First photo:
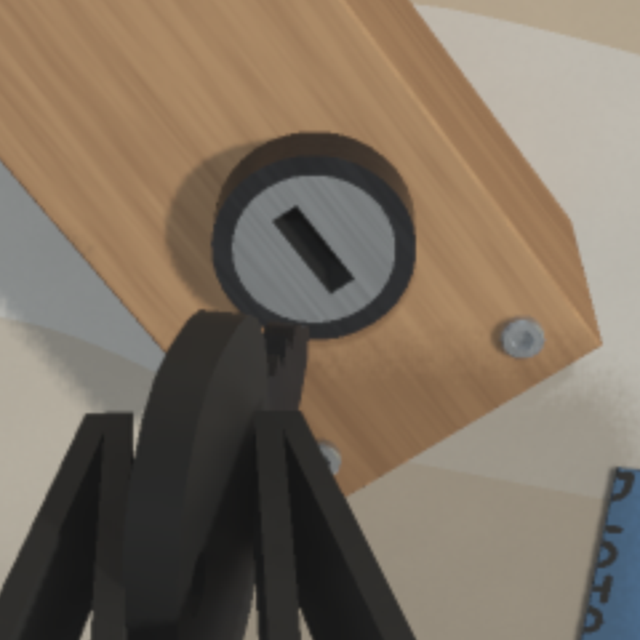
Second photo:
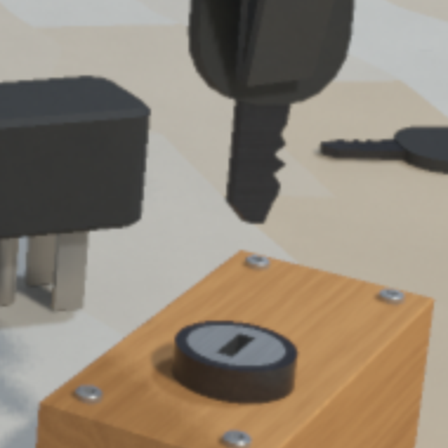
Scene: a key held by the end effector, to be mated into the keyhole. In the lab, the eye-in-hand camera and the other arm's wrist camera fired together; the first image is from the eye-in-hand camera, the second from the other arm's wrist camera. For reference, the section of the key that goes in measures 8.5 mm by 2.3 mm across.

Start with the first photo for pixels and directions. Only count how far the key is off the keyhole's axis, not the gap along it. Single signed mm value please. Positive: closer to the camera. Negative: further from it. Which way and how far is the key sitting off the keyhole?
1.5

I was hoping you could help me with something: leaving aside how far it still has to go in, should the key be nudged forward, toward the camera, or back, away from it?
back

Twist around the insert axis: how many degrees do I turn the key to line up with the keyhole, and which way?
37°, counterclockwise

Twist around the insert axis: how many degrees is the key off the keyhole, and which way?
37°, clockwise

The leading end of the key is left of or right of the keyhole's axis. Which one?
Left

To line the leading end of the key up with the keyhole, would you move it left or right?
Right

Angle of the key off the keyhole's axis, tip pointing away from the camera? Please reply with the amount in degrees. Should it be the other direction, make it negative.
+5

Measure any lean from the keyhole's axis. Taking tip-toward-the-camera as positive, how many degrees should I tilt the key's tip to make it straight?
5 degrees
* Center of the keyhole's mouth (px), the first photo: x=313, y=250
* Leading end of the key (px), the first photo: x=294, y=339
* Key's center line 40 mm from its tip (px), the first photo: x=167, y=589
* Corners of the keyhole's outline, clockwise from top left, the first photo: x=271, y=221, x=296, y=204, x=355, y=278, x=330, y=294
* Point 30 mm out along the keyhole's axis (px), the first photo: x=306, y=423
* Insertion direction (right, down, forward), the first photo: [0.05, -0.44, 0.90]
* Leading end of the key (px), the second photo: x=252, y=222
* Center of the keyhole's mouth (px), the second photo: x=235, y=345
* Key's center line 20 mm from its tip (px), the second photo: x=264, y=92
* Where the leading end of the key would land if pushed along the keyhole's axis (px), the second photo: x=240, y=340
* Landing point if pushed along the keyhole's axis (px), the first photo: x=300, y=234
